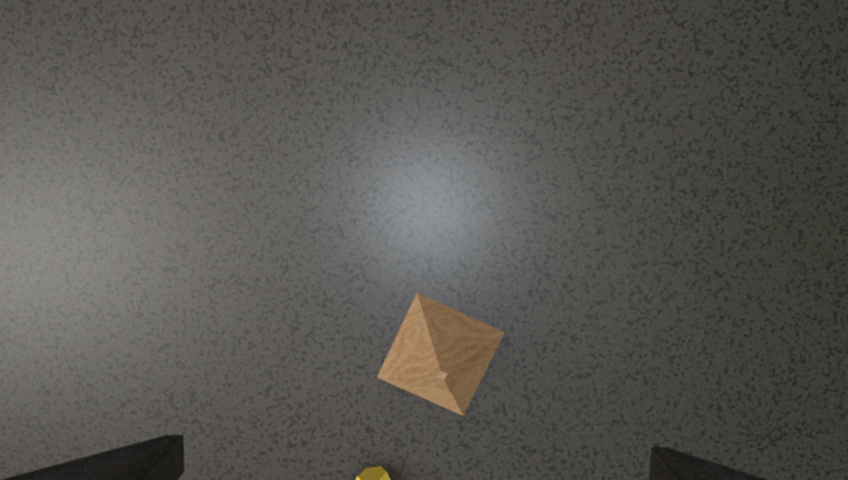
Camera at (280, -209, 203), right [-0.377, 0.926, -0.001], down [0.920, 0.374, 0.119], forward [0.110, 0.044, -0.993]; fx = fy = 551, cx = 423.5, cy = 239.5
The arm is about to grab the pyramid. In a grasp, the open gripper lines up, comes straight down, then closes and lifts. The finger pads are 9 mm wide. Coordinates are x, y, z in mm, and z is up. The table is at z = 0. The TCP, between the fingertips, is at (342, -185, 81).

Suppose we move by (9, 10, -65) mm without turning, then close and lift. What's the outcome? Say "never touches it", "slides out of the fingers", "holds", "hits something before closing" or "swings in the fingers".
slides out of the fingers

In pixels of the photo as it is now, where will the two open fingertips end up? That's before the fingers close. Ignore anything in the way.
(283, 393) and (590, 401)

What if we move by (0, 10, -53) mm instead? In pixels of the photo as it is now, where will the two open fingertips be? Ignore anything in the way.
(282, 383) and (611, 391)

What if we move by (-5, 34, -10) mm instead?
(335, 465) and (765, 476)

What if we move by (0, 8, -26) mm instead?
(249, 417) and (637, 426)
